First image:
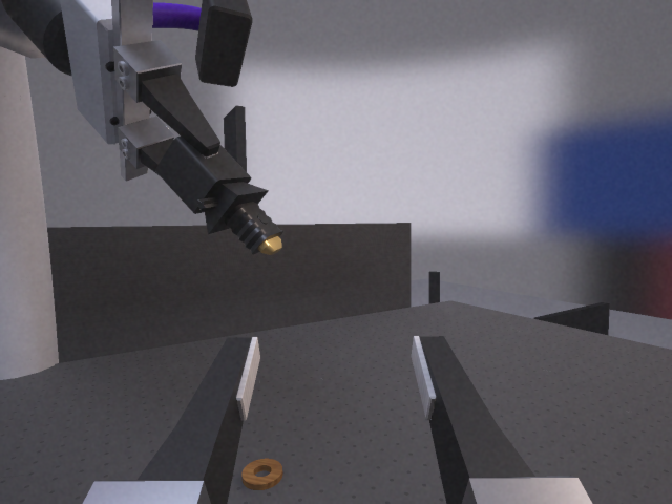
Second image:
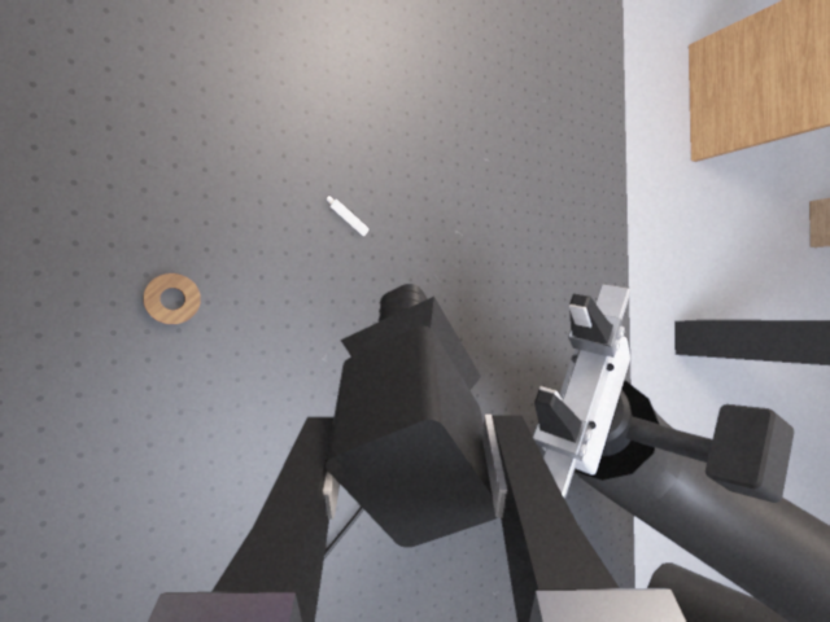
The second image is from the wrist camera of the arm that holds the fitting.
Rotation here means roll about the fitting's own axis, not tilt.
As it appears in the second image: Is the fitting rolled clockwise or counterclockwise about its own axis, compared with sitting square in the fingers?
counterclockwise
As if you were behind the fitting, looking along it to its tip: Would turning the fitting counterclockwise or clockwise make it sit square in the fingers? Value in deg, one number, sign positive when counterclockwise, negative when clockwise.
-28
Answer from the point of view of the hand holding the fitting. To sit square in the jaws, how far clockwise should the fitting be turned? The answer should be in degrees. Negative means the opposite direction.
28
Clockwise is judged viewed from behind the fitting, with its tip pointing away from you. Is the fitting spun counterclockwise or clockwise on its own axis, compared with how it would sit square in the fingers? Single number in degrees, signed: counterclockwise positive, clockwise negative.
28
